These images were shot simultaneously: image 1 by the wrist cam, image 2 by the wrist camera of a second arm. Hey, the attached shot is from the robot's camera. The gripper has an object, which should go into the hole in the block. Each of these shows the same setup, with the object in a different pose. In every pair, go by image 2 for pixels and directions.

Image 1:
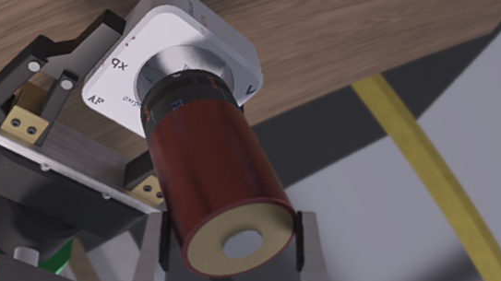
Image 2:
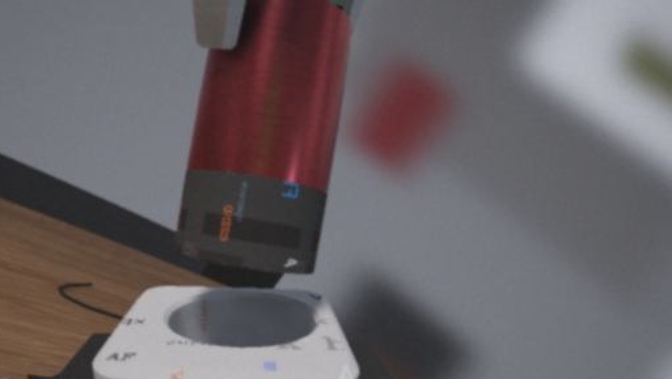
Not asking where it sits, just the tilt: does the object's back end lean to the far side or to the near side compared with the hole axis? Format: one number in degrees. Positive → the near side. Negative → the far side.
-9
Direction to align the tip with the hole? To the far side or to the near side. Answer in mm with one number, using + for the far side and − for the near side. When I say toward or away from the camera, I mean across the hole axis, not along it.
-1
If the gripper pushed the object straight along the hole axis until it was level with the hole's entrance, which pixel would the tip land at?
[242, 313]

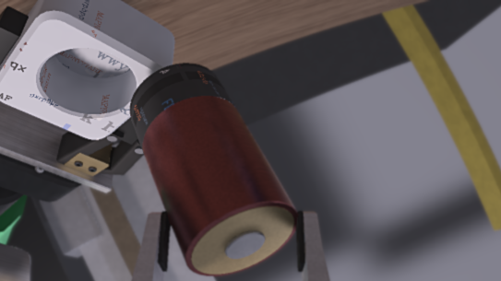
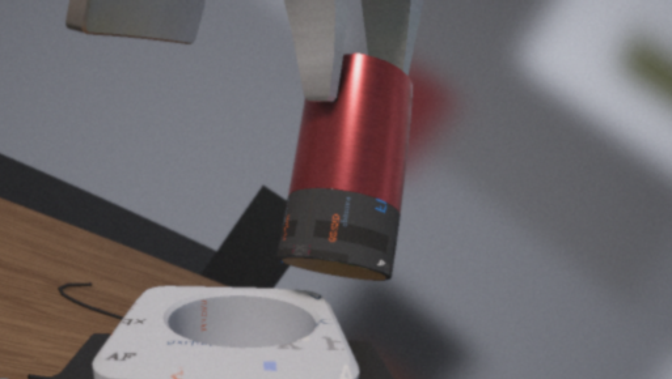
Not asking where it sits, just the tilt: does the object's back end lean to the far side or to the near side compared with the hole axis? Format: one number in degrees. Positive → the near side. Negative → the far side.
-21
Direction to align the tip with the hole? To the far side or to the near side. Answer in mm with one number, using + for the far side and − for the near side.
-22
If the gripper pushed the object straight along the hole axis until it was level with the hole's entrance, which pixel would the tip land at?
[331, 292]
